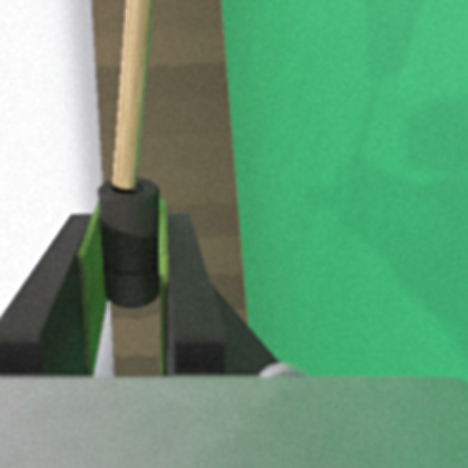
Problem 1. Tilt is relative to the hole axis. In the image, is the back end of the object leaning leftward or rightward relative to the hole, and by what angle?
Rightward, 7°
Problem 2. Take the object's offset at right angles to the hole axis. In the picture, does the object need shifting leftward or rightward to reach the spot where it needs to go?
It needs shifting rightward.
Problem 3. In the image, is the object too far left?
Yes
